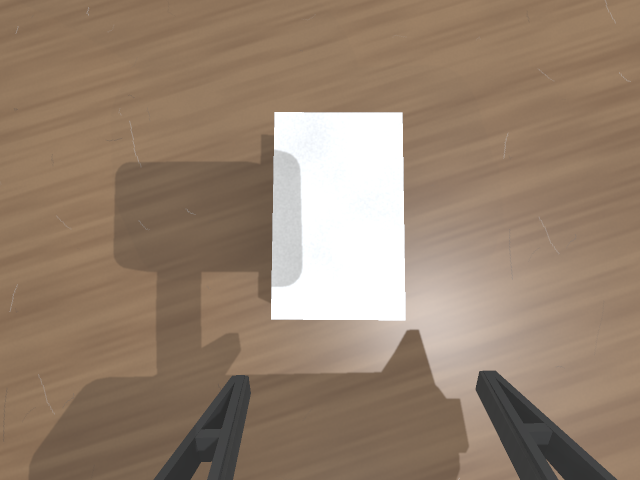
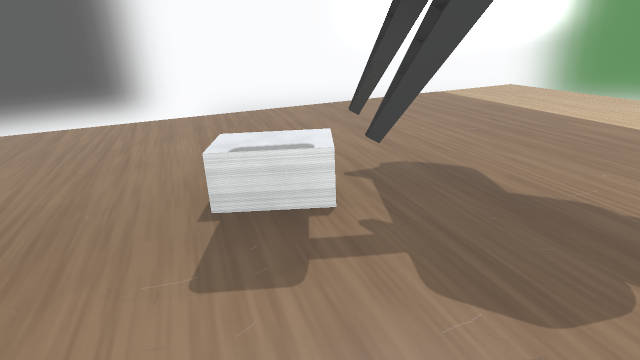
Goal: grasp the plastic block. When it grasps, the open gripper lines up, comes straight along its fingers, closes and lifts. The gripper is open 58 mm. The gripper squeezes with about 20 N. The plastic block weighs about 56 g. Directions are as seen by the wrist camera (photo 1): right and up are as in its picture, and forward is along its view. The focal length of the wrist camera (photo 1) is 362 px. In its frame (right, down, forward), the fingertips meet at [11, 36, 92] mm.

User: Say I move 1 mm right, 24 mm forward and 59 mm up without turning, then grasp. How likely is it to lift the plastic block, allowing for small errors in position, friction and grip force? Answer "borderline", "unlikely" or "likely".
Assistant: likely

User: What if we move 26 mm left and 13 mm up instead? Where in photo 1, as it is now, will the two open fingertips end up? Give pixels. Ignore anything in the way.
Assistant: [148, 333] and [375, 328]

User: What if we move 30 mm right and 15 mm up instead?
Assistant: [368, 326] and [595, 321]
